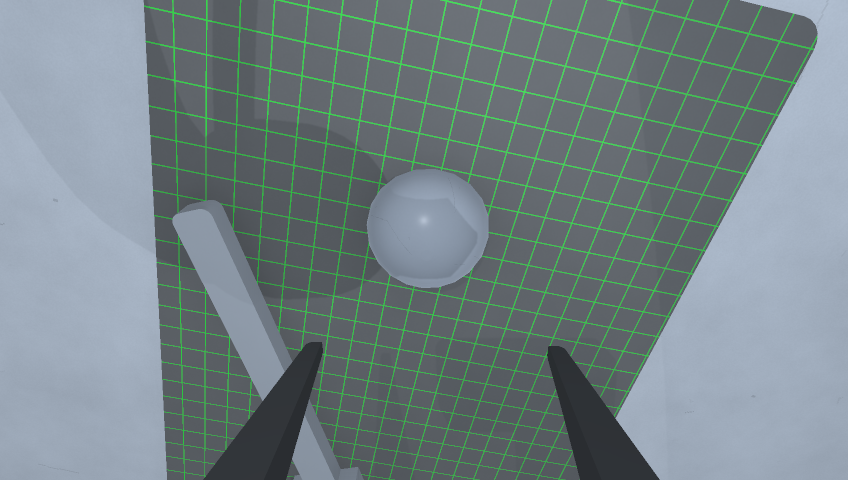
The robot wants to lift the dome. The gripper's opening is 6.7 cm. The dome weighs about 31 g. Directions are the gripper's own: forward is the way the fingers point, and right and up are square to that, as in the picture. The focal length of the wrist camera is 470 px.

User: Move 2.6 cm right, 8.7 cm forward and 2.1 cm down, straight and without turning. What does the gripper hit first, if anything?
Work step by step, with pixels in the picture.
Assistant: Path of the gripper's tip: (434, 348) to (489, 266)
Height above the table: 9.4 cm to 0.7 cm
After 7.4 cm, a finger hits the dome at (406, 273).
Answer: The dome
